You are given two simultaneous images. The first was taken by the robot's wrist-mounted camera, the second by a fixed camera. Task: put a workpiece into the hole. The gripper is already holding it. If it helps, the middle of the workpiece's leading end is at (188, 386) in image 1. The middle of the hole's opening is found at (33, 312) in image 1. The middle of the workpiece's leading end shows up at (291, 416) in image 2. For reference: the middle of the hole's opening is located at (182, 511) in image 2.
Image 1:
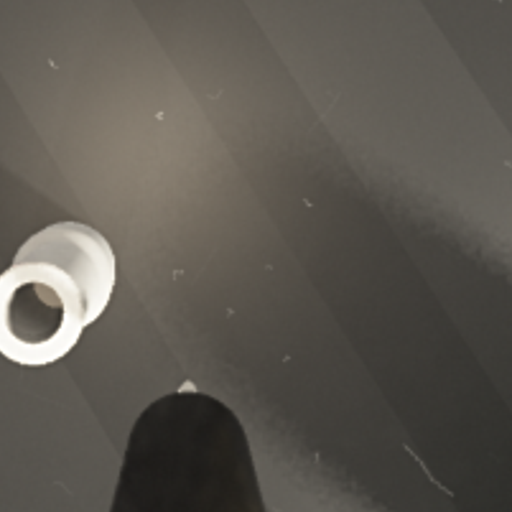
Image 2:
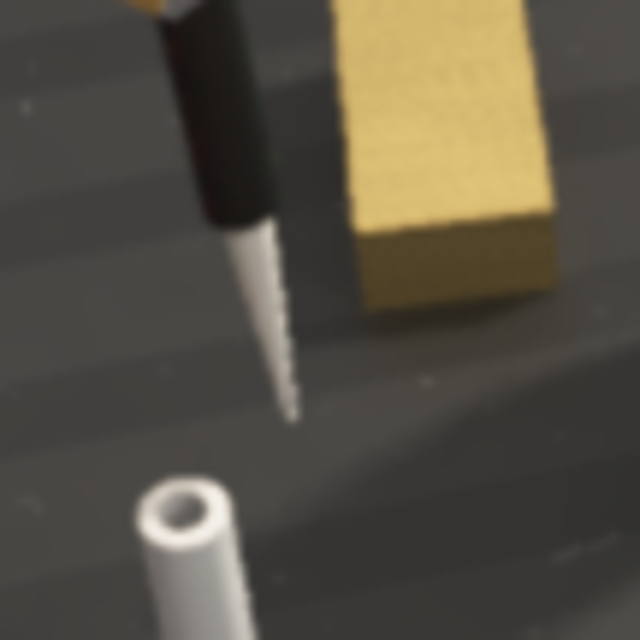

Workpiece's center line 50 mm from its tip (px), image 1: (188, 456)
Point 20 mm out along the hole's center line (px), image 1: (19, 330)
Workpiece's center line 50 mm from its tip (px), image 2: (241, 200)
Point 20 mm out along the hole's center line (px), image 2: (165, 427)
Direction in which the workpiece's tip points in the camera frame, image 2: [0.04, 0.70, 0.71]
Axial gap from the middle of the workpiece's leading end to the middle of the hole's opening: 2.5 mm
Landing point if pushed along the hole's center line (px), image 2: (292, 426)
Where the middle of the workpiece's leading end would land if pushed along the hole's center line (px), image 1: (187, 383)
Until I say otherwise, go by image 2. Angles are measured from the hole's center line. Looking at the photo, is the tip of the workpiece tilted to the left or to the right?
To the right.
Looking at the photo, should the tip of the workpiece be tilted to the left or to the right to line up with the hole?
To the left.
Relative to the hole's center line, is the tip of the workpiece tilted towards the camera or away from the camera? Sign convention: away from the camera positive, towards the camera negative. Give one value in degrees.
1
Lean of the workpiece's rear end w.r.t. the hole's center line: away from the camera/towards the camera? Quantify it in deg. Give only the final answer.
Towards, 1°
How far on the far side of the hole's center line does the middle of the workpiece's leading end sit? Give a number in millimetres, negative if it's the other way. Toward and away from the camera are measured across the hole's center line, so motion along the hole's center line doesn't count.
13.6
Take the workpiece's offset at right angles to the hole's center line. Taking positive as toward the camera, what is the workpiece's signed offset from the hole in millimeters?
-13.6 mm
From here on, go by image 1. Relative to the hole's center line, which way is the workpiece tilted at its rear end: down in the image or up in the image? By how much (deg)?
Up, 2°
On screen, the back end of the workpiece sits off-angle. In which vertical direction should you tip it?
Down
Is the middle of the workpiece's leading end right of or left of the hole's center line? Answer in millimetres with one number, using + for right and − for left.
21.7
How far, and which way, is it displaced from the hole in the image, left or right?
21.7 mm right
